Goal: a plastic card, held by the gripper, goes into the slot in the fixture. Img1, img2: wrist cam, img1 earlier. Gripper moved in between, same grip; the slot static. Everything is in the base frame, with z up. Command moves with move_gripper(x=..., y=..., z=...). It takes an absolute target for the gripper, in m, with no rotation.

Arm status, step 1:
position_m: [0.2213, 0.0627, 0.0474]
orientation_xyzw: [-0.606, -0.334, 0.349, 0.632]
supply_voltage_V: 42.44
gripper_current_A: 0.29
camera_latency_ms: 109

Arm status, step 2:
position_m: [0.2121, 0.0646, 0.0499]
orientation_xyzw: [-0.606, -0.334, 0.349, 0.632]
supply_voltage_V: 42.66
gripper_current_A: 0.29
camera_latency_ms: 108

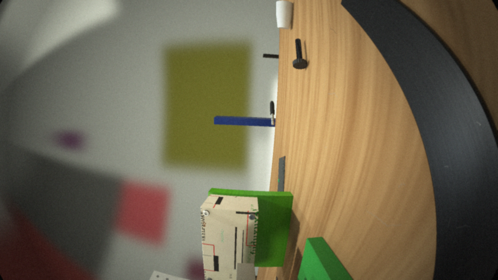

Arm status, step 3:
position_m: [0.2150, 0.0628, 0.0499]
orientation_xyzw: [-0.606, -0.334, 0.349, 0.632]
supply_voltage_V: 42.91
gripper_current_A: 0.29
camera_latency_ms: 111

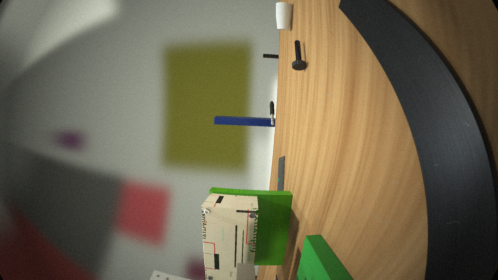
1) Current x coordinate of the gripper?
0.2150 m
